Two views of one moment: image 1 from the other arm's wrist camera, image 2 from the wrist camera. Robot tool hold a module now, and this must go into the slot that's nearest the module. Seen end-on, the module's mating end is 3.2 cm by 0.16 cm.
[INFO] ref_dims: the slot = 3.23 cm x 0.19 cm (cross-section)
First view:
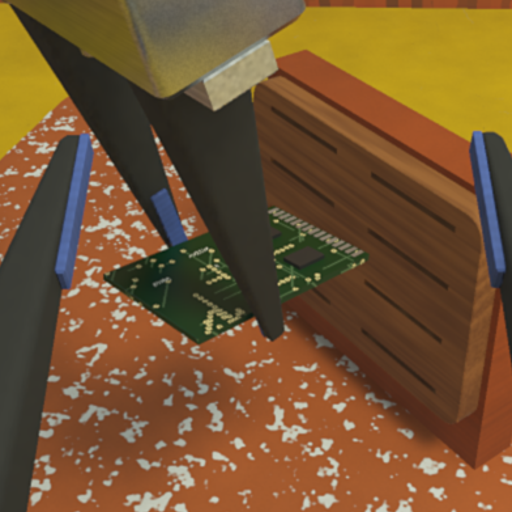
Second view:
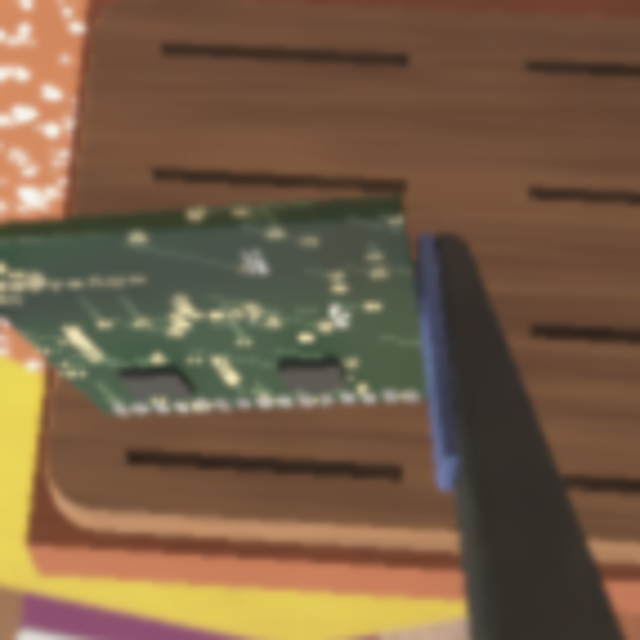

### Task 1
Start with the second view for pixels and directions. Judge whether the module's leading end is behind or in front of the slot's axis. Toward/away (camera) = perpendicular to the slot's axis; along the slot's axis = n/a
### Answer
In front

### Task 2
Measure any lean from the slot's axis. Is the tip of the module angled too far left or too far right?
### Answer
Too far right

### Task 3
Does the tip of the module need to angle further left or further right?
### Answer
Further left

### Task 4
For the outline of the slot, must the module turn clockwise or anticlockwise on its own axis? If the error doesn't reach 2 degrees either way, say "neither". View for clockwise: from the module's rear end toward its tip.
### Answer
Clockwise

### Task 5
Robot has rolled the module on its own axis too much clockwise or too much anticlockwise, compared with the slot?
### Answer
anticlockwise

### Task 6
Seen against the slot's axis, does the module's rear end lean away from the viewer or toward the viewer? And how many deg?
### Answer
Toward, 7 degrees

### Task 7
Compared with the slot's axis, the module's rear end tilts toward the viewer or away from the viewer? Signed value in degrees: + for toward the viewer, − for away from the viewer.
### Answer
7
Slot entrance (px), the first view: (411,201)
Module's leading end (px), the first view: (319,231)
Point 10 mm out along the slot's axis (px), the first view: (382,213)
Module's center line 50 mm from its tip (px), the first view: (159,303)
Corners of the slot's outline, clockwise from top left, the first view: (371,171), (455,227), (454,233), (370,177)
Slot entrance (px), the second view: (263,464)
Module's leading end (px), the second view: (267,399)
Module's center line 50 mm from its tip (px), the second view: (166,235)
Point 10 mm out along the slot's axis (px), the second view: (264,437)
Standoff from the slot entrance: 30.8 mm
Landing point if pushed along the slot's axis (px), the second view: (262,490)
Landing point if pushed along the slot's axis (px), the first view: (412,191)
